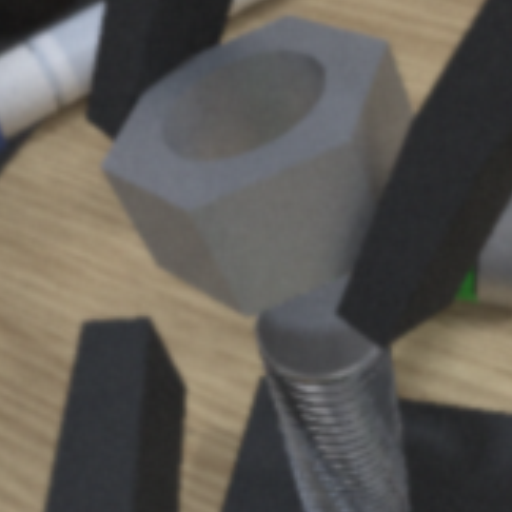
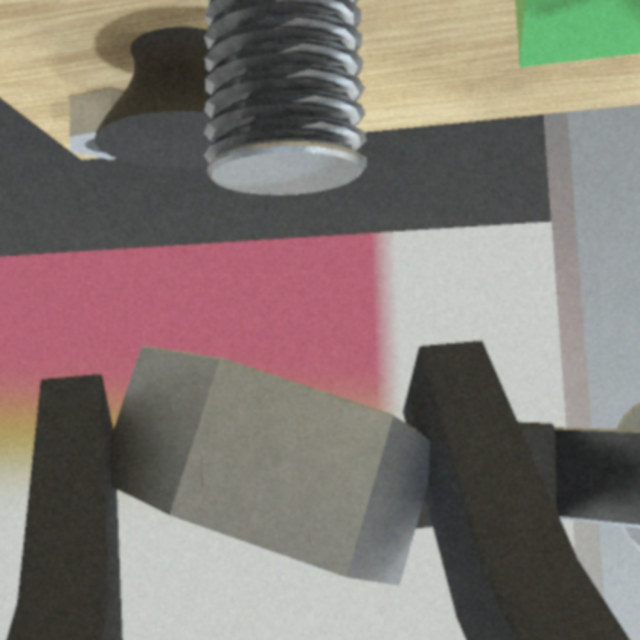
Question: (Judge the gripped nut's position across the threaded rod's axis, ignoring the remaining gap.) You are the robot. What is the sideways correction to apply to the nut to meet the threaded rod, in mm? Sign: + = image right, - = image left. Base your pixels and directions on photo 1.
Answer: +0.8 mm

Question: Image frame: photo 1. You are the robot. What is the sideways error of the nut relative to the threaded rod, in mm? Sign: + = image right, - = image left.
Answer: -0.8 mm

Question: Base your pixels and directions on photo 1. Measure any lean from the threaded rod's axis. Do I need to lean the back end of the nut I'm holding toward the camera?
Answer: Yes.

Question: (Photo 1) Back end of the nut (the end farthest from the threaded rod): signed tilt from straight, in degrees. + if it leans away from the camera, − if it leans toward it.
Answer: 14°

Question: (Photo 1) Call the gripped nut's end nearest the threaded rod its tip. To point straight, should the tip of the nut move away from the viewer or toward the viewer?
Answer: away

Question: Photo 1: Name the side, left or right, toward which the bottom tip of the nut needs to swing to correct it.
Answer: left

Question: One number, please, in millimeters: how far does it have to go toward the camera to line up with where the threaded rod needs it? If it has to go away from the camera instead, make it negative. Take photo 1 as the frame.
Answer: -0.6 mm

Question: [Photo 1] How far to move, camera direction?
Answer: 0.6 mm away from the camera.
